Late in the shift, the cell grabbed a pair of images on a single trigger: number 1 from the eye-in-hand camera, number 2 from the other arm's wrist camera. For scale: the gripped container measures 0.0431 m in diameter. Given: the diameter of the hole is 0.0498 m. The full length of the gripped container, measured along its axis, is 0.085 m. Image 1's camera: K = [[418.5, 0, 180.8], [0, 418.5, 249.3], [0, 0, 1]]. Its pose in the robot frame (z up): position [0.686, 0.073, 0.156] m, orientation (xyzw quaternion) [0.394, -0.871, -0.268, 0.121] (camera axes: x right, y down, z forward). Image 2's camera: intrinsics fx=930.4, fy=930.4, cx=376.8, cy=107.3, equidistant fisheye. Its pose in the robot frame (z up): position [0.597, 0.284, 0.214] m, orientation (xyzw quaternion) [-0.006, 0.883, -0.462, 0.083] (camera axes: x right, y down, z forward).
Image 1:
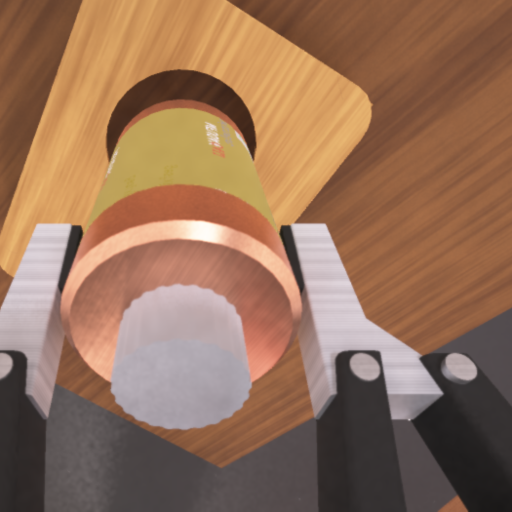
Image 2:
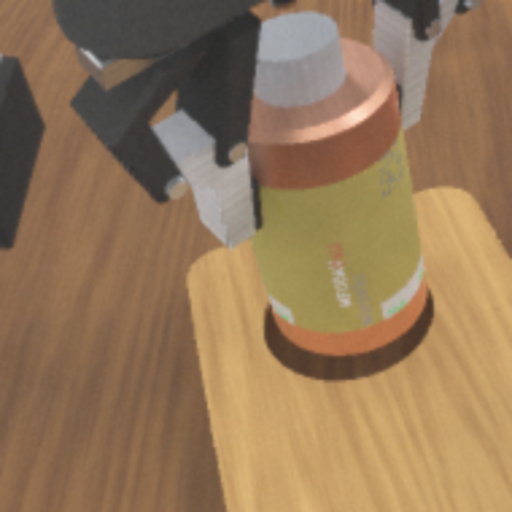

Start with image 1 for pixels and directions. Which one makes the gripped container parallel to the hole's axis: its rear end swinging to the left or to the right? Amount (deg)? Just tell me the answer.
0°
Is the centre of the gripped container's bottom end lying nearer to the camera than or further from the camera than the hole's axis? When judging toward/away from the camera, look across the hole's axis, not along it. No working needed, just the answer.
further
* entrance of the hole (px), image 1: [181, 149]
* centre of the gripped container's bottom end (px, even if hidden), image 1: [181, 166]
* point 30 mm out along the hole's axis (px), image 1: [180, 189]
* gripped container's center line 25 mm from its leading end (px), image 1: [181, 203]
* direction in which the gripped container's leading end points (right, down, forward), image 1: [0.00, -0.56, 0.83]
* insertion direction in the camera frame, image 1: [0.00, -0.56, 0.83]
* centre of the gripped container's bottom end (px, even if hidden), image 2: [350, 300]
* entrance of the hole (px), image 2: [347, 313]
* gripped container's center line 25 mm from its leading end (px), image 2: [335, 235]
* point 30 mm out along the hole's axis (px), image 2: [328, 236]
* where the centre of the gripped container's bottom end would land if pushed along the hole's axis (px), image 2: [354, 317]
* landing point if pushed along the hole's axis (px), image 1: [181, 158]
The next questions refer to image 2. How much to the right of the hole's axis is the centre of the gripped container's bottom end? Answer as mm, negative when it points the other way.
1.8
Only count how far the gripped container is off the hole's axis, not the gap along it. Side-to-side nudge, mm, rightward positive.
-1.8 mm
